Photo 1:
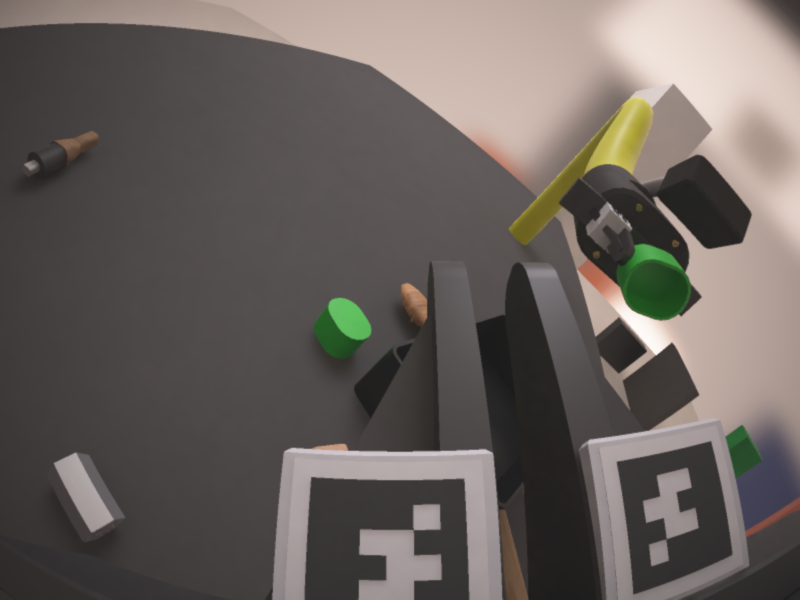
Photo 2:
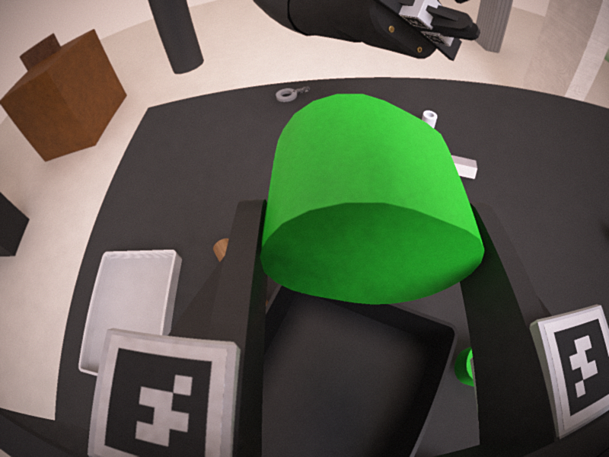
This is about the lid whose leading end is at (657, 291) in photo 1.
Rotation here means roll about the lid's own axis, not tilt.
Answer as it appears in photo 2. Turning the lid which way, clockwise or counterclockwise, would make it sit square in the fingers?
Counterclockwise
